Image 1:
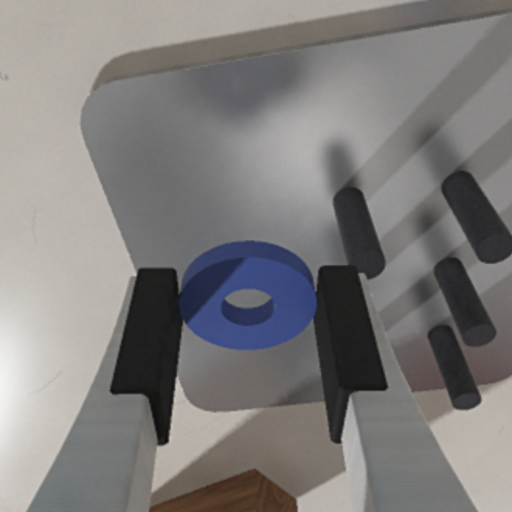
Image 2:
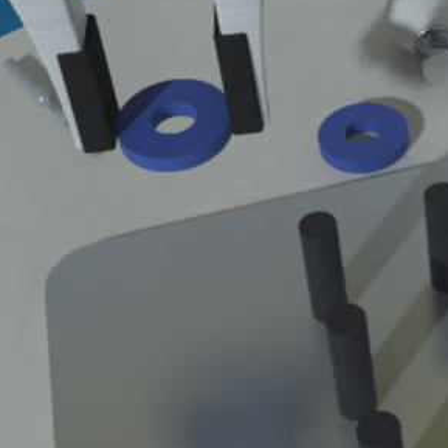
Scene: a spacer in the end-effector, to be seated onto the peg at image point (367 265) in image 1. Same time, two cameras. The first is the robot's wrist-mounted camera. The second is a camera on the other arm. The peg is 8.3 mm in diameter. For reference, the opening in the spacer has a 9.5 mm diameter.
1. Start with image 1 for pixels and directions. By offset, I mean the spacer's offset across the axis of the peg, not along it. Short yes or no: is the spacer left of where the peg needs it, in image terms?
Yes
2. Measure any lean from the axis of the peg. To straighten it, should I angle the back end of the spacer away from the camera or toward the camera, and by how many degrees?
Toward the camera, 4 degrees
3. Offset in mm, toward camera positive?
16.6 mm
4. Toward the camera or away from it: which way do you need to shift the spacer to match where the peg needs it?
Away
